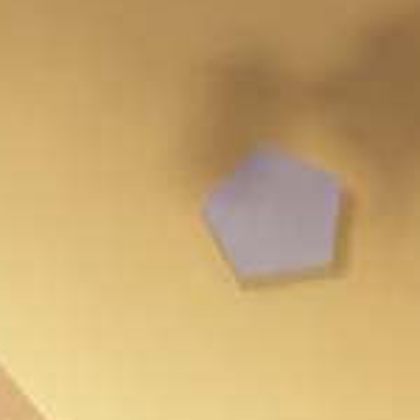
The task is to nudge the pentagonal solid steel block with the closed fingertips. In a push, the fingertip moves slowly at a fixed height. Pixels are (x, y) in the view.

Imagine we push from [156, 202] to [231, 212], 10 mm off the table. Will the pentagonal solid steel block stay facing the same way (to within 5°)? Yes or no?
Yes

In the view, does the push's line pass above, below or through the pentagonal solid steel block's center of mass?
Through it

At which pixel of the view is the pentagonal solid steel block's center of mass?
[275, 220]

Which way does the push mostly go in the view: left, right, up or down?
right
